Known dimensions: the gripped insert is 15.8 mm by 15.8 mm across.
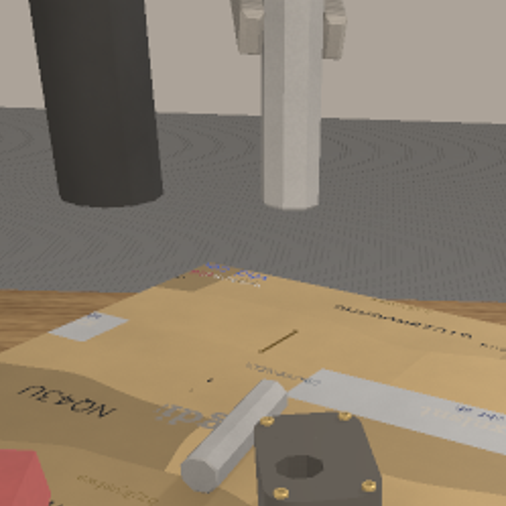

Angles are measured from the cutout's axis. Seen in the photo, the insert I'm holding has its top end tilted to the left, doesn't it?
No
